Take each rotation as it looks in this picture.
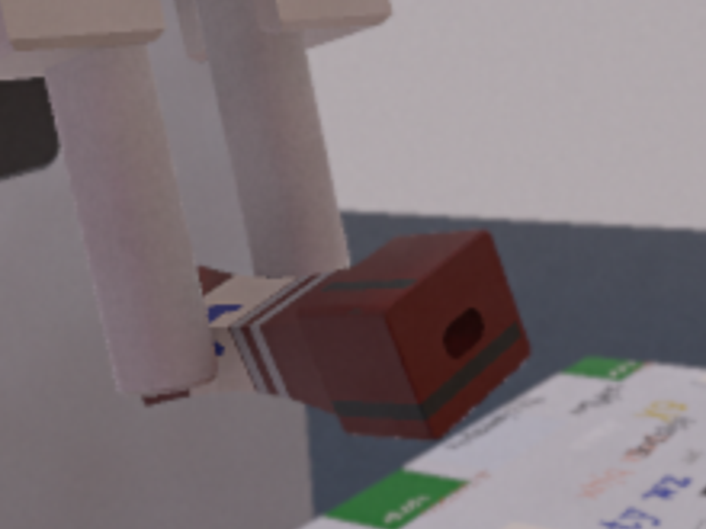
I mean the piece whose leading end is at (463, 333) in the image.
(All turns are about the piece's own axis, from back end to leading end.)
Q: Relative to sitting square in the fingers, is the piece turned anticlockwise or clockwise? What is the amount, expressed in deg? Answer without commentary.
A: anticlockwise, 17°
